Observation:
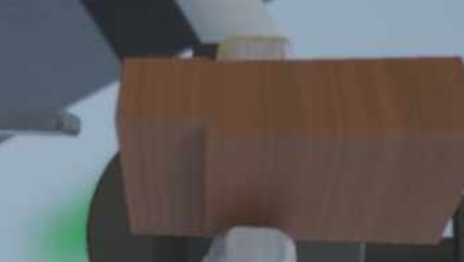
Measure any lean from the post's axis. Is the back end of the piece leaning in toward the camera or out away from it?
toward
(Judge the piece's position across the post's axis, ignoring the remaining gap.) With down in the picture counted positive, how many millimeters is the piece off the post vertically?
3.7 mm
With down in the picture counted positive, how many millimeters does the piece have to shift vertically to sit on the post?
-3.7 mm
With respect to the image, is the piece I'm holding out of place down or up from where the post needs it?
down
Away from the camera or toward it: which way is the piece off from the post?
toward
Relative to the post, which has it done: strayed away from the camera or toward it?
toward
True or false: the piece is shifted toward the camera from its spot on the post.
True
